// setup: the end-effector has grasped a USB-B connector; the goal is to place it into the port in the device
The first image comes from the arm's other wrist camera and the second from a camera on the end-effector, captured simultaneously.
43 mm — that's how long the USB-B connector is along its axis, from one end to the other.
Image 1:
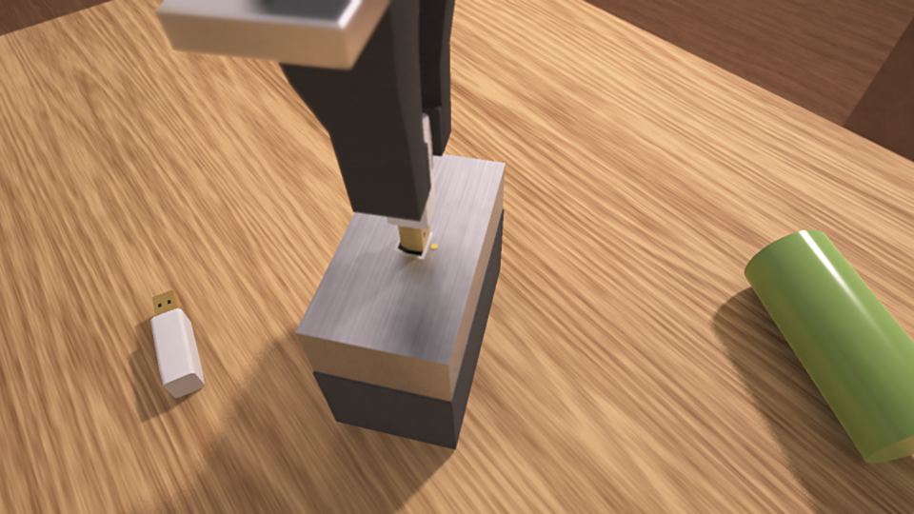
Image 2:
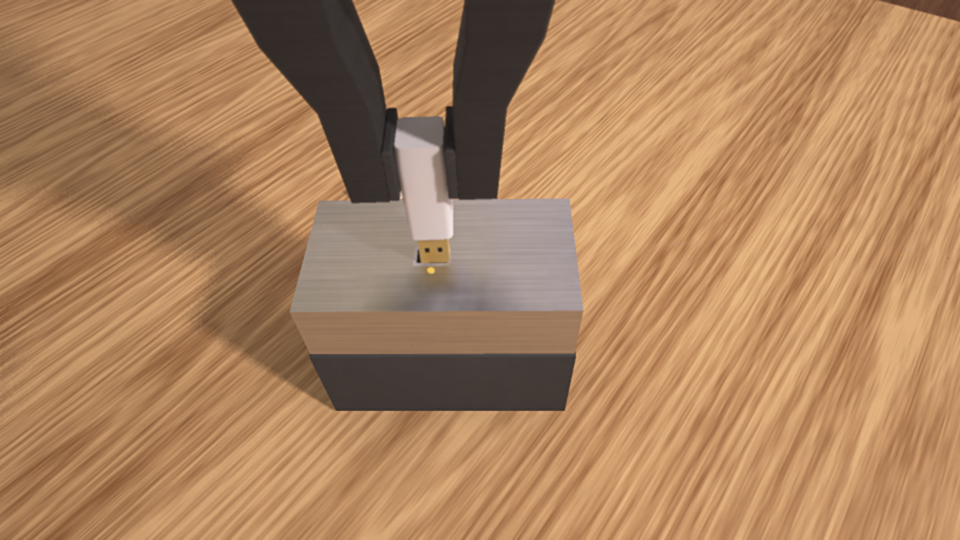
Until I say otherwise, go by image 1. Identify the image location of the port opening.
(412, 243)
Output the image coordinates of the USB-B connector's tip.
(415, 240)
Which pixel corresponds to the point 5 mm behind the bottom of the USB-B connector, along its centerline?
(413, 229)
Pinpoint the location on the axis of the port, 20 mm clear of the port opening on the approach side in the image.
(406, 195)
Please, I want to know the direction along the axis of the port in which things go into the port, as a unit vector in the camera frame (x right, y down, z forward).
[0.02, 0.63, 0.78]
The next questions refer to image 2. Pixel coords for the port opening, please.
(432, 252)
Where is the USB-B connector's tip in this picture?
(435, 253)
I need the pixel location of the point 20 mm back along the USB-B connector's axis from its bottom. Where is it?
(429, 203)
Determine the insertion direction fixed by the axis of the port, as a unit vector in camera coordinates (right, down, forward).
[0.02, 0.63, 0.78]
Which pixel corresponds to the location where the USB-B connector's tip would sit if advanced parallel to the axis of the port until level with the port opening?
(435, 253)
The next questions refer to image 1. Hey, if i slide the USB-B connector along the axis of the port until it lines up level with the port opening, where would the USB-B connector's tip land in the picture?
(415, 240)
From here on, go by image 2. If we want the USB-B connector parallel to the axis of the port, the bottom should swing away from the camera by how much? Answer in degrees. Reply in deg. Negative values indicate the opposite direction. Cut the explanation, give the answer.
0
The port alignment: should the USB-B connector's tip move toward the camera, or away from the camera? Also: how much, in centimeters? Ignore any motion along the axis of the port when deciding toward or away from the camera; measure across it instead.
Away, 0.06 cm
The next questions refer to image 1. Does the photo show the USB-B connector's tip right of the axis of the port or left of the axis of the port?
Right
